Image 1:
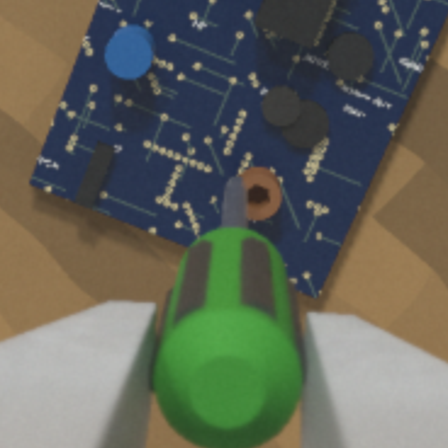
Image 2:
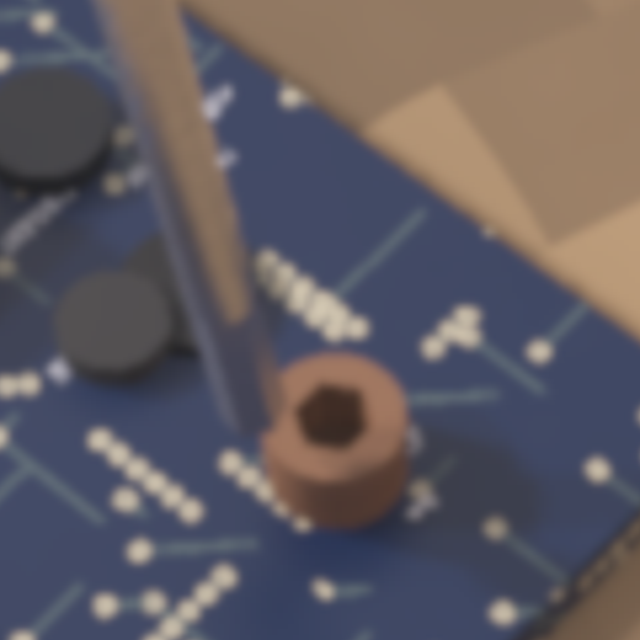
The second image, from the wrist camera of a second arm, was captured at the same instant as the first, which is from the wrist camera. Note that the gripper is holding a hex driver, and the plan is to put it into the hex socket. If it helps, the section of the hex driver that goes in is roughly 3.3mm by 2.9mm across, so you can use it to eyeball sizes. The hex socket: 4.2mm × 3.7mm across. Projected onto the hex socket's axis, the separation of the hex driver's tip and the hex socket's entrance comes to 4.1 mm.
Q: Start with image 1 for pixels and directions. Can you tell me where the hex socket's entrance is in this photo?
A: x=257, y=197
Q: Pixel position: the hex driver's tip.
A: x=236, y=186
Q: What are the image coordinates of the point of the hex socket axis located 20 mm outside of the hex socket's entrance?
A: x=257, y=233
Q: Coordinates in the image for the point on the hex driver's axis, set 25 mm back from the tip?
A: x=235, y=210
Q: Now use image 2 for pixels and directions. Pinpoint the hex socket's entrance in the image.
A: x=333, y=416
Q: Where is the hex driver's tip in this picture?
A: x=255, y=412
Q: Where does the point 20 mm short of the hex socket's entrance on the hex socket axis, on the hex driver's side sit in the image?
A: x=319, y=194
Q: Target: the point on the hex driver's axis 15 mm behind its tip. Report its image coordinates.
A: x=202, y=234
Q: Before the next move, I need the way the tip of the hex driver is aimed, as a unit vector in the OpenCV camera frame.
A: [0.16, 0.54, 0.83]
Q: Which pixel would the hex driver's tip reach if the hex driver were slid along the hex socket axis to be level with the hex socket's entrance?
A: x=259, y=454
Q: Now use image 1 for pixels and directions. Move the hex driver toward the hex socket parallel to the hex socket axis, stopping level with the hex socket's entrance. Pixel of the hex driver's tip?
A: x=236, y=179
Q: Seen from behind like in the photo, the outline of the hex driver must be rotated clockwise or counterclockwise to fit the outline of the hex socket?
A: clockwise
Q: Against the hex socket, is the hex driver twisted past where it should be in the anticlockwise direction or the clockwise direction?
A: anticlockwise
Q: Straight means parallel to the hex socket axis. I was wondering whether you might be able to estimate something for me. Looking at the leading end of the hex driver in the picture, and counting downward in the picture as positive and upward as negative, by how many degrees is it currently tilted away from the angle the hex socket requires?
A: +7°
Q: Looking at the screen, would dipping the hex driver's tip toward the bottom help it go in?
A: No
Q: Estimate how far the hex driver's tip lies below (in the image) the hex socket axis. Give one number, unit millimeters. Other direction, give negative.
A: -3
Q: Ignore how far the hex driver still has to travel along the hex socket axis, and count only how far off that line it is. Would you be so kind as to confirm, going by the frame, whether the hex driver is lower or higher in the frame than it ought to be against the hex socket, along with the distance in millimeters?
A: Higher, 3 mm
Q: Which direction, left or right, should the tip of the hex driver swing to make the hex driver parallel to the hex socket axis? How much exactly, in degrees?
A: 1° right
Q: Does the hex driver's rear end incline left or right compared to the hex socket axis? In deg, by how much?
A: 1° right
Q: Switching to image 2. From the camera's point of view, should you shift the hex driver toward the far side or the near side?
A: The far side
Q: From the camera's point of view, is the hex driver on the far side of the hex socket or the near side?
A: The near side
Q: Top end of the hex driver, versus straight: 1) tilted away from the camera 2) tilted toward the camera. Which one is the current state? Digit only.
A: 1
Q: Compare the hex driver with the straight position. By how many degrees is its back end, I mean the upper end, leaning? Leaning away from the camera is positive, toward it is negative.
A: +3°
